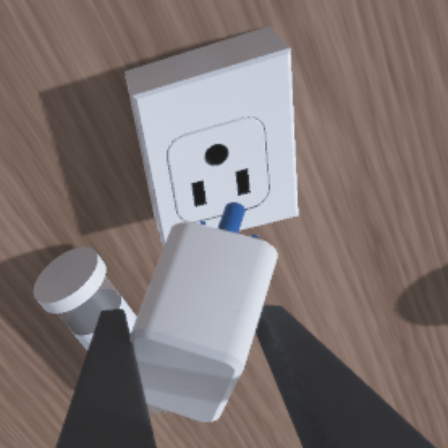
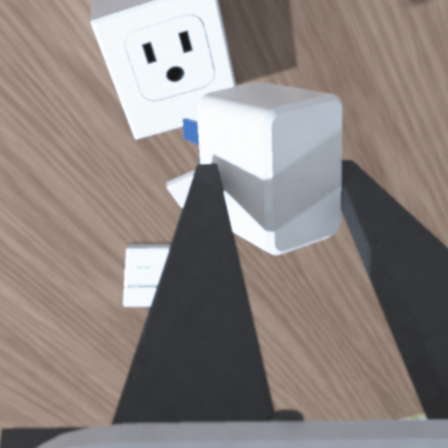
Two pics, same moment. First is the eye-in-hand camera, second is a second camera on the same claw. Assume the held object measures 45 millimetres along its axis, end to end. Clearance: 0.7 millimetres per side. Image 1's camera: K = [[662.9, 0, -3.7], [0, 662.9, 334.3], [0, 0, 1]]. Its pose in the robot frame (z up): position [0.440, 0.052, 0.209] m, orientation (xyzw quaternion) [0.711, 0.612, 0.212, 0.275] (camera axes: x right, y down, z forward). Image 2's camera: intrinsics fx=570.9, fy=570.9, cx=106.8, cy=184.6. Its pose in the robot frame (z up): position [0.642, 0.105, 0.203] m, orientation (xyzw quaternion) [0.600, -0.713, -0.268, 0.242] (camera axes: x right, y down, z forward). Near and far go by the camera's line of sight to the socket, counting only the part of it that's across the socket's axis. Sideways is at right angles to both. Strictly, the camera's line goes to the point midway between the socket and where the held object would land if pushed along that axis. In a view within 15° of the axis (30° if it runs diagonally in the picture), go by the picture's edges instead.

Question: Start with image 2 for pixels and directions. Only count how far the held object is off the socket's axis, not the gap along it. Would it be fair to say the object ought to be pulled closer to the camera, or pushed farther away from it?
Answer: pulled
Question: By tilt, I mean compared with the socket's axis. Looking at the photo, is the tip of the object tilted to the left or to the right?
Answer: To the left.
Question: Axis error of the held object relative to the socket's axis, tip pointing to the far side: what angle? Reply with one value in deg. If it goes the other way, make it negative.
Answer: +19
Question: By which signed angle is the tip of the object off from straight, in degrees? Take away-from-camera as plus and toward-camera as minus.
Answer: +19°
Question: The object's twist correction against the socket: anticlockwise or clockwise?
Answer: The twist correction is anticlockwise.
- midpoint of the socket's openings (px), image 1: x=218, y=173
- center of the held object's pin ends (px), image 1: x=231, y=222
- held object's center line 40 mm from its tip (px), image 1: x=182, y=363
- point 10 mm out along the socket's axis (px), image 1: x=226, y=189
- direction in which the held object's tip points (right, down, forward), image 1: [0.40, -0.84, 0.37]
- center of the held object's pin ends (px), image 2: x=203, y=140
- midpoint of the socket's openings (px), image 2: x=171, y=60
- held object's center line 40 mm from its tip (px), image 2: x=292, y=172
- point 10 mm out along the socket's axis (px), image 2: x=174, y=75
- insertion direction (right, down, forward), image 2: [-0.02, -0.67, 0.74]
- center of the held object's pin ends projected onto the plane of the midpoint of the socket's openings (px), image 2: x=188, y=74
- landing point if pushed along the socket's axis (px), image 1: x=200, y=154
